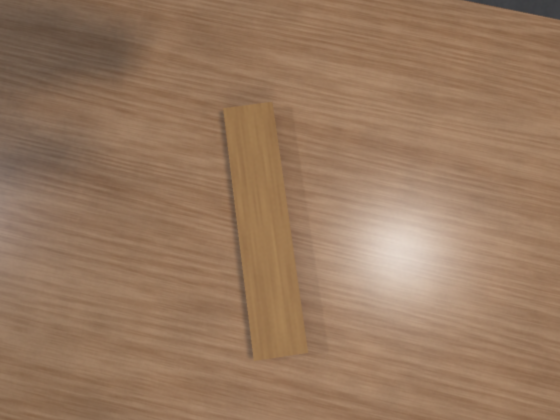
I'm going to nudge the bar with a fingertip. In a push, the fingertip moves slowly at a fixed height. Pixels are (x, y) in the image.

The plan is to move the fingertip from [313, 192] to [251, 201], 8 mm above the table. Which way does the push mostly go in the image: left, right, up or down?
left

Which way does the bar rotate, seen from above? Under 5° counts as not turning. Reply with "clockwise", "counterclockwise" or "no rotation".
counterclockwise
